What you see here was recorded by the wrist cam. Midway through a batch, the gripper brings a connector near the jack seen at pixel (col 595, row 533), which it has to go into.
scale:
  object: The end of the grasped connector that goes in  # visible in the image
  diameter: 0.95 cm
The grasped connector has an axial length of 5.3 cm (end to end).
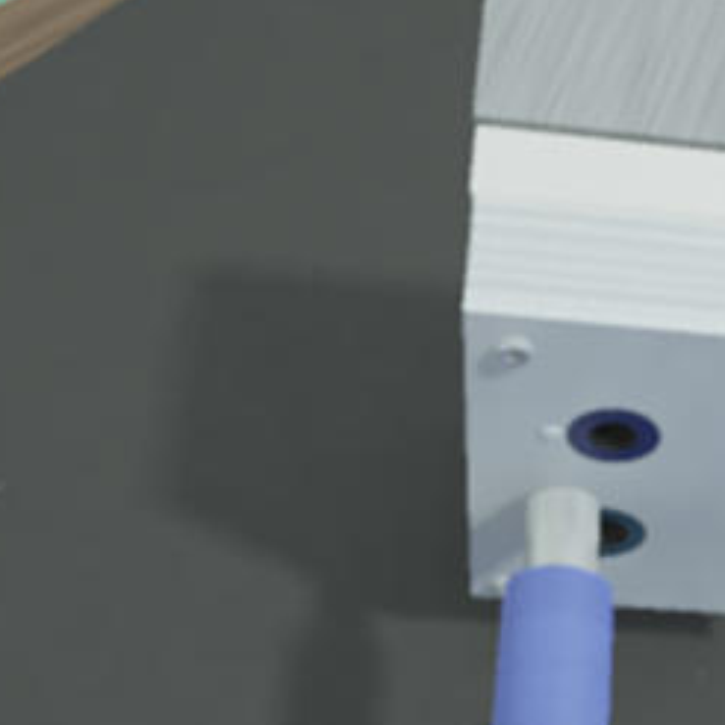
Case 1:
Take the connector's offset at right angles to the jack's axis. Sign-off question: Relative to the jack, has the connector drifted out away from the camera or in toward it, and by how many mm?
In toward the camera, 10 mm

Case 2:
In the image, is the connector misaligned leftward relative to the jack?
Yes

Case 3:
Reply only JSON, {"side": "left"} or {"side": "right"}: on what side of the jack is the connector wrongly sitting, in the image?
{"side": "left"}

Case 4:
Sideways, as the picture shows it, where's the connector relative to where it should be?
Too far left
